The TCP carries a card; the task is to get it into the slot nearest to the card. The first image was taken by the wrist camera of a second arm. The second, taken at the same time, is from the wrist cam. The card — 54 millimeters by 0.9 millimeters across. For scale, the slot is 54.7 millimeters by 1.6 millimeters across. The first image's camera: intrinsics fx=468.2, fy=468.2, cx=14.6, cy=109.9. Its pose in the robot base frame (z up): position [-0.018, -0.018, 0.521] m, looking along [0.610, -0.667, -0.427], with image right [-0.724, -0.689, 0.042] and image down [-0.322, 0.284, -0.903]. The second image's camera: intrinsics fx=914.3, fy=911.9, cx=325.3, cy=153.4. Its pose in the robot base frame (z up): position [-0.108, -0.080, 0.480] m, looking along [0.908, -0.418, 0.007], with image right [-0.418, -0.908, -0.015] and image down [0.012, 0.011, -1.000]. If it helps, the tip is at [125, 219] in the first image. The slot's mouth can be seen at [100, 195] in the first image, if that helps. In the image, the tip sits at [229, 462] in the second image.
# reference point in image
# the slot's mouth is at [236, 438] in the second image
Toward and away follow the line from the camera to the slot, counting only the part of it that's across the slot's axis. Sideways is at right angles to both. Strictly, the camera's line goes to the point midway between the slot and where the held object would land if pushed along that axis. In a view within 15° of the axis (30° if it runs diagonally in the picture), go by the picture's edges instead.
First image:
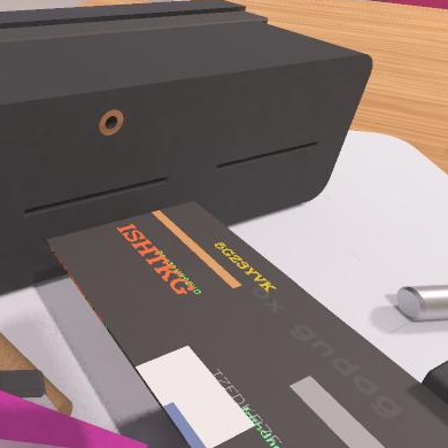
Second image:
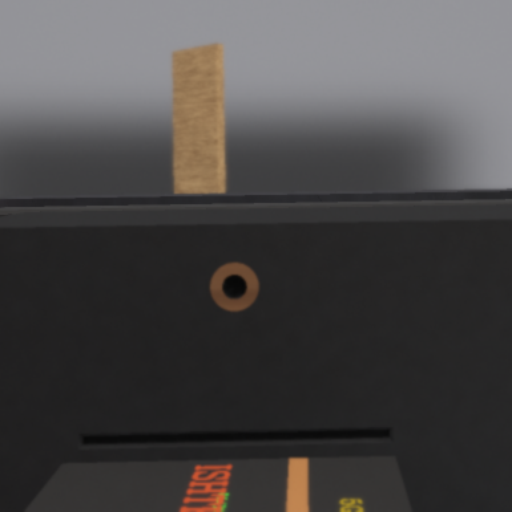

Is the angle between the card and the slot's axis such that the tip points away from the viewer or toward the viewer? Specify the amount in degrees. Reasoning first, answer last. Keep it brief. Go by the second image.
Tip at [229, 462]
10 mm back along its center line: [224, 483]
If it were straight, that would be at [224, 483]
The difference has a component of 0.1 px away from the viewer
At about 6.59 px/mm, that's 0.1 / 6.59 = 0.0 mm
Its rear end leans asin(0.0 / 10) = 0° that way
Final answer: 0 deg

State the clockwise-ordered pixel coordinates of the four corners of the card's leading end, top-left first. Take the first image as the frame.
[50, 238], [190, 201], [190, 203], [50, 240]

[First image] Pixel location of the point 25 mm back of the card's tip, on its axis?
[180, 277]

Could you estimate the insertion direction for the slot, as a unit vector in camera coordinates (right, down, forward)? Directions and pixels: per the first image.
[-0.39, -0.41, 0.82]

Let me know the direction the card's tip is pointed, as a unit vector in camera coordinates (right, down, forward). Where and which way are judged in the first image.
[-0.39, -0.41, 0.83]

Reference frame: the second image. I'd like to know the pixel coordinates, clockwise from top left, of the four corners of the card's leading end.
[71, 462], [386, 455], [386, 461], [71, 468]

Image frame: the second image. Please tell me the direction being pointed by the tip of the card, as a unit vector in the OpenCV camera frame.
[-0.02, 0.01, 1.00]

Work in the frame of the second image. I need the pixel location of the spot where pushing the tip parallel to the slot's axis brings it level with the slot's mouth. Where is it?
[235, 436]

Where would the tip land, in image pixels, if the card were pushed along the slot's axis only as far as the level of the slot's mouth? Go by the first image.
[100, 194]
